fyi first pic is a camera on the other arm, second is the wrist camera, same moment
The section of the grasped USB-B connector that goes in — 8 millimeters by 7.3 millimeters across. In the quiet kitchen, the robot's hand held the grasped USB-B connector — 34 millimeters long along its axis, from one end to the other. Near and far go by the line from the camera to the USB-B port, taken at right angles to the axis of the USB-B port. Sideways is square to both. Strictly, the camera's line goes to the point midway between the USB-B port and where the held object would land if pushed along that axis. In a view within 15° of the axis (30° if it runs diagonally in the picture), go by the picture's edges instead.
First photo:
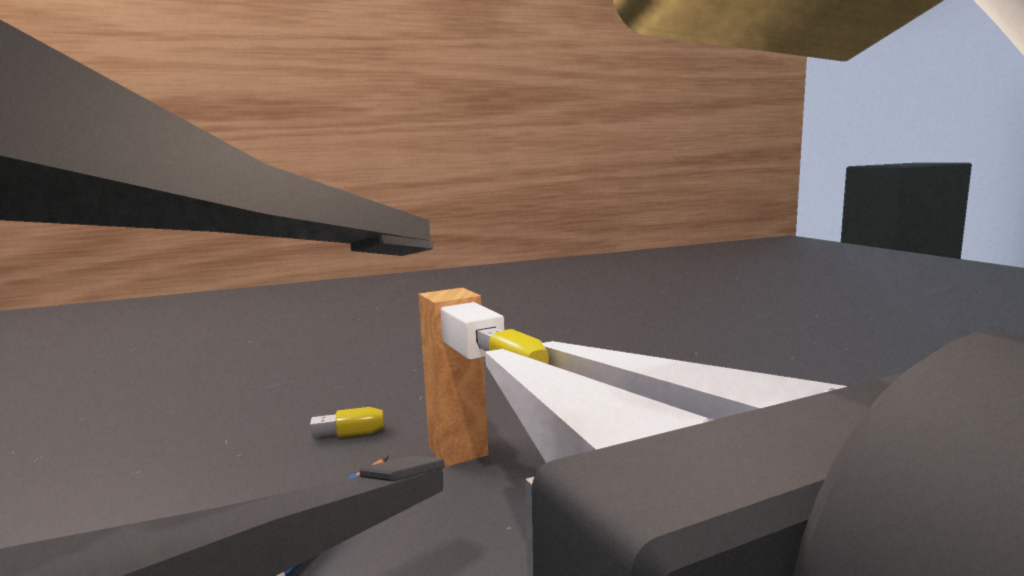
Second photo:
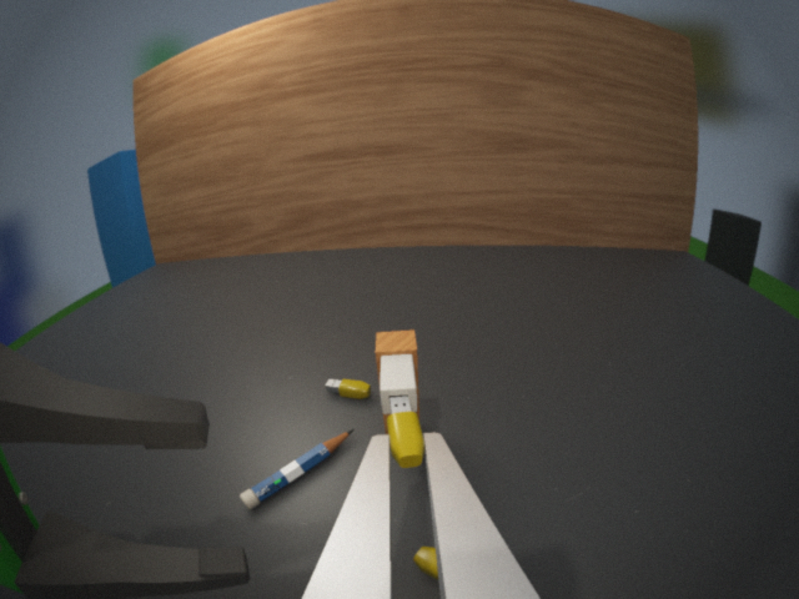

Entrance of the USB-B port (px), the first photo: (486, 337)
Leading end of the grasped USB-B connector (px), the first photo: (486, 338)
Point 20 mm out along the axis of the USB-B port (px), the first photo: (510, 351)
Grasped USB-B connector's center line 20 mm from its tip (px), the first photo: (515, 350)
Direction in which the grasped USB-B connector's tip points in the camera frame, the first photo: [-0.53, -0.15, 0.83]
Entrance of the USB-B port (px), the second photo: (399, 401)
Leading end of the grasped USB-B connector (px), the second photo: (398, 402)
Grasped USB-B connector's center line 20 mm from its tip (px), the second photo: (405, 434)
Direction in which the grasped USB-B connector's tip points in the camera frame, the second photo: [-0.13, -0.38, 0.91]
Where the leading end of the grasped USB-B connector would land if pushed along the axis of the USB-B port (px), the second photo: (398, 401)
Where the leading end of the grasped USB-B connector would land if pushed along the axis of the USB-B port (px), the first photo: (485, 338)
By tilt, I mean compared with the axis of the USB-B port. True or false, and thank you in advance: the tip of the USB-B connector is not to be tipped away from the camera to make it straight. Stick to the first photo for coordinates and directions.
False
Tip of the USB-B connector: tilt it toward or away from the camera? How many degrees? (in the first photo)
Away, 4°
